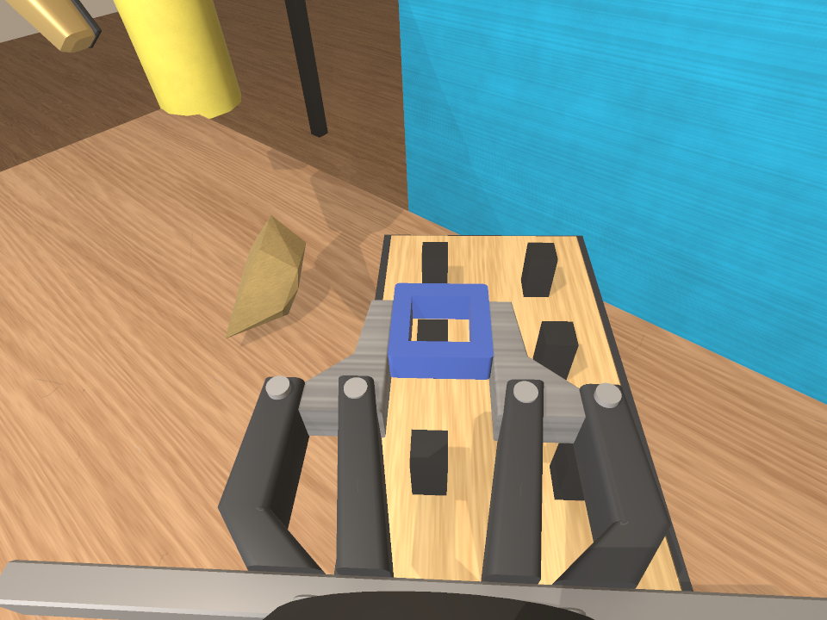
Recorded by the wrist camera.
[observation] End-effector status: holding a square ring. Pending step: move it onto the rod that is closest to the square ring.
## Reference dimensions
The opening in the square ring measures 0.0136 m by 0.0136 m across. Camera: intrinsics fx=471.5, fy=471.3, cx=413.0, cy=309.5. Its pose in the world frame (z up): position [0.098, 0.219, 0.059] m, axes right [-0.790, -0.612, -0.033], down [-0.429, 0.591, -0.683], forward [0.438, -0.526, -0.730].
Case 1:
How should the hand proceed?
Move the square ring 0.32 cm left and 0.40 cm farther from the camera. Then guide it straight on.

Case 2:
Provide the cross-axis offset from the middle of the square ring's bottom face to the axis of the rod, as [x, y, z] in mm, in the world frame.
[4.9, -1.4, 0.0]

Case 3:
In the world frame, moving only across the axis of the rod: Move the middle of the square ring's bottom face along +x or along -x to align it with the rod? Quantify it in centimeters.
+x, 0.49 cm

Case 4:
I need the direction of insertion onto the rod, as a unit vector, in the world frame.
[0.00, 0.00, -1.00]

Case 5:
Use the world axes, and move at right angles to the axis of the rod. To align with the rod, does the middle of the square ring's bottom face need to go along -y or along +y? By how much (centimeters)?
-y, 0.14 cm
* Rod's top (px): (429,446)
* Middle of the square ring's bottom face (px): (440,340)
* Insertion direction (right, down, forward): [0.03, 0.68, 0.73]
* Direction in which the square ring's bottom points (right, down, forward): [0.03, 0.68, 0.73]
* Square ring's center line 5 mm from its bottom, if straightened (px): (440,326)
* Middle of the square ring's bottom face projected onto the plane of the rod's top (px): (438,458)
